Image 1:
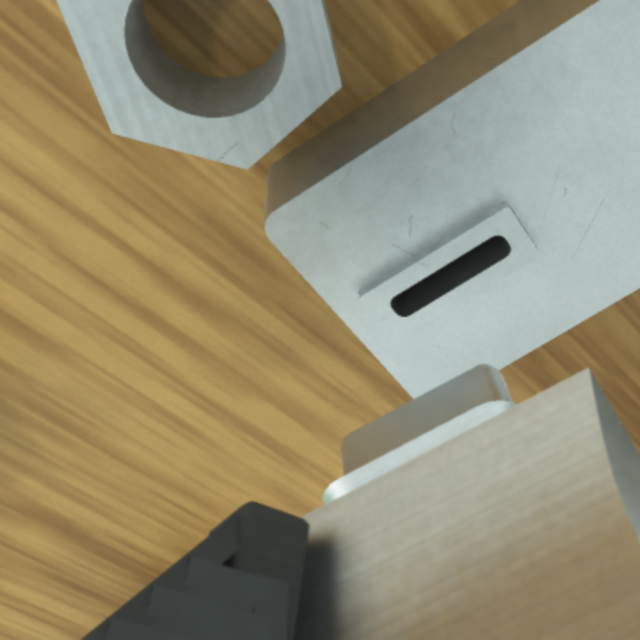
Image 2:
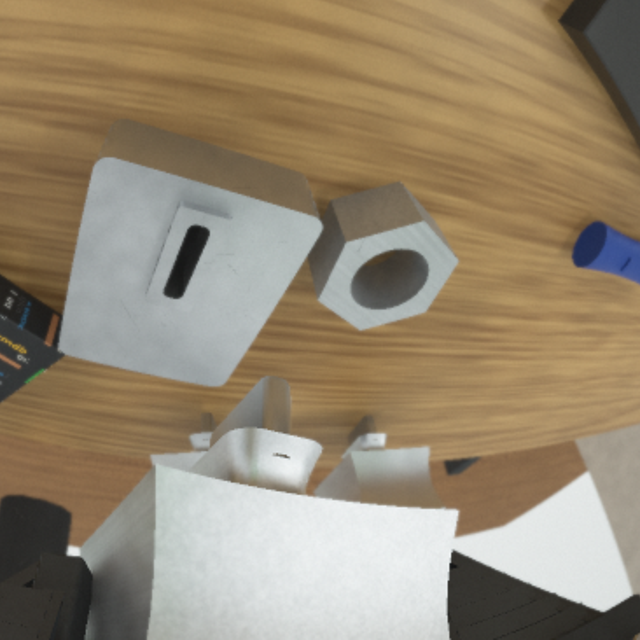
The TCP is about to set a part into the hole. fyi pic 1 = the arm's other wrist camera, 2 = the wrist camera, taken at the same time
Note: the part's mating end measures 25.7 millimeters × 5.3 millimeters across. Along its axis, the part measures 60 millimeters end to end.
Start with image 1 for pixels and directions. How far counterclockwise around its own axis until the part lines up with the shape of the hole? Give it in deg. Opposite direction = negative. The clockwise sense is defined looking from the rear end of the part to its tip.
4
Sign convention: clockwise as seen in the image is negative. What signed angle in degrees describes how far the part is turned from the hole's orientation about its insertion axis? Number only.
-4
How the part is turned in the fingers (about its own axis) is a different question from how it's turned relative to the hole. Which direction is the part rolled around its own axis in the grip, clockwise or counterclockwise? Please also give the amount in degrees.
25° clockwise
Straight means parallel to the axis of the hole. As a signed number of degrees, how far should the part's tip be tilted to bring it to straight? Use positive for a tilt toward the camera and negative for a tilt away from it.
-5°
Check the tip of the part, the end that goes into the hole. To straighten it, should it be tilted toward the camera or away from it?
Away from it
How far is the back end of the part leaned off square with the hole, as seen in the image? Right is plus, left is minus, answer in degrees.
2°
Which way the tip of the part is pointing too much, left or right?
It points too much to the left.
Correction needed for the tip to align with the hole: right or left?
Right
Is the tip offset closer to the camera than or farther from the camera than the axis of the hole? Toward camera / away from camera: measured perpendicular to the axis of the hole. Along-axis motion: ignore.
Closer
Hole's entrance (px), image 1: [450, 276]
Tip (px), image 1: [420, 409]
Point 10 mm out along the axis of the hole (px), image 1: [459, 305]
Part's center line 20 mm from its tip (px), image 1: [449, 524]
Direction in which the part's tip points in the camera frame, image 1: [-0.23, -0.60, 0.77]
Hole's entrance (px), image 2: [185, 264]
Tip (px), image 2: [247, 411]
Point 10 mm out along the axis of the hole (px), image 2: [183, 292]
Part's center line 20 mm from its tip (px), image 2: [242, 510]
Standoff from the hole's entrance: 44.1 mm
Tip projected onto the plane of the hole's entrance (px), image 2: [236, 257]
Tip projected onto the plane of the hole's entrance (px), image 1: [389, 253]
